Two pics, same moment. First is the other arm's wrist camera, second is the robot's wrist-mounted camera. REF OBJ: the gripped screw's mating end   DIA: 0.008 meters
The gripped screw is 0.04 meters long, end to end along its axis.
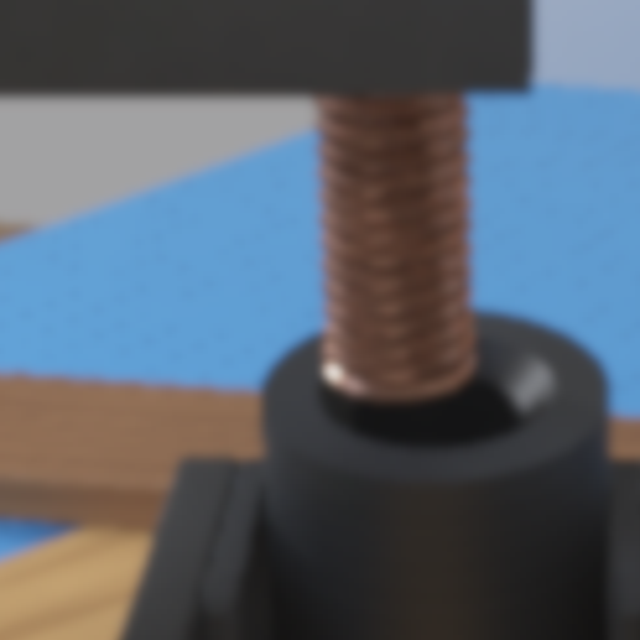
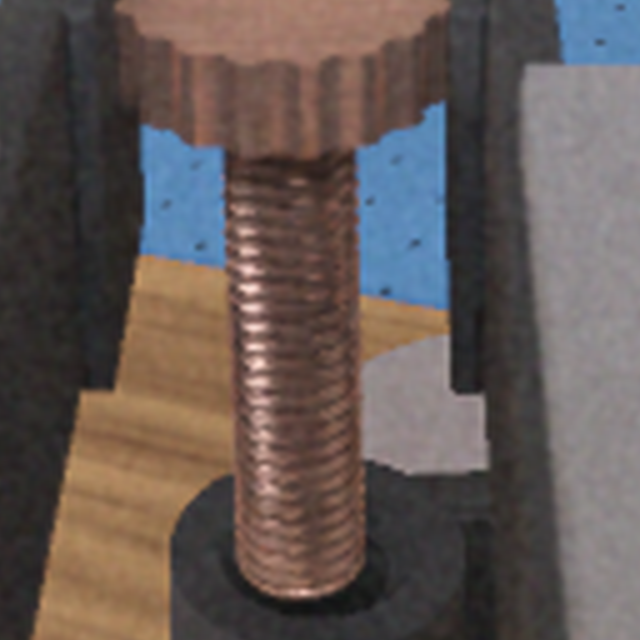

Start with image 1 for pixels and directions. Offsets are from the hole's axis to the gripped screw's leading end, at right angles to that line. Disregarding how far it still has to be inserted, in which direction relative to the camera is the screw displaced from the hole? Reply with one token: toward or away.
away

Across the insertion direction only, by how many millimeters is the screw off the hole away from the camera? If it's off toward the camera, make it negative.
+0.9 mm

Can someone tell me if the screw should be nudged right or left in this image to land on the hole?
It should be nudged right.

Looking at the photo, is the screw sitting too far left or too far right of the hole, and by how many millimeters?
Too far left, 1.8 mm

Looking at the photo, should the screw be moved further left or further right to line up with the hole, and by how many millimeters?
Further right, 1.8 mm

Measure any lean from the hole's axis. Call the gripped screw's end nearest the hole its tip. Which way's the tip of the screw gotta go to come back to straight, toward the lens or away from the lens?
Away

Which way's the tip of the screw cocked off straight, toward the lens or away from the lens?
Toward

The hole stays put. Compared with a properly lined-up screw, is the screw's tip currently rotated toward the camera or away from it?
The tip is rotated 2° toward the camera.
